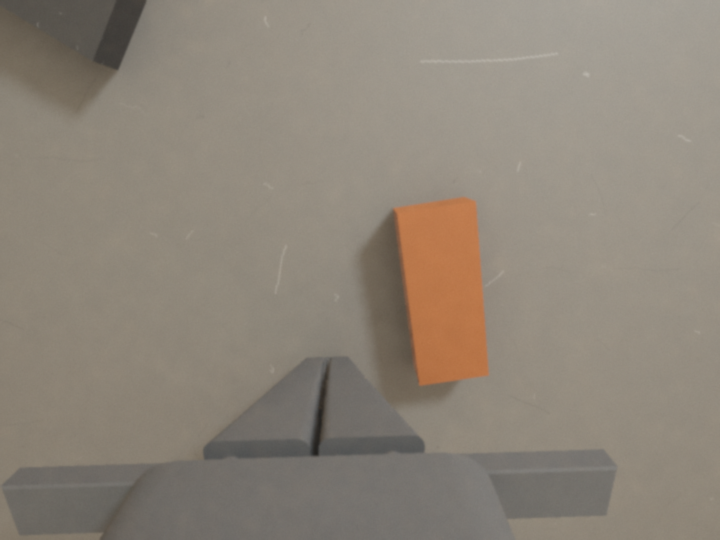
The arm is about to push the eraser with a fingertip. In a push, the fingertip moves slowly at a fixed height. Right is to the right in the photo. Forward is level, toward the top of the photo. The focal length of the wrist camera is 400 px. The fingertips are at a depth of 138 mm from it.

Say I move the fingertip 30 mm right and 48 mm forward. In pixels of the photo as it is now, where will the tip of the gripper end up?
(419, 230)

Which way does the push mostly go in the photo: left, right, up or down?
up

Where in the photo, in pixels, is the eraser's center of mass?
(441, 292)

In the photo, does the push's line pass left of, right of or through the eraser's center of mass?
Left of it

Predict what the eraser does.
It slides, and turns clockwise by about 25° (seen from above).

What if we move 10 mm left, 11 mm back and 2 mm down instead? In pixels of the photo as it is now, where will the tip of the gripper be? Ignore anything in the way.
(300, 393)
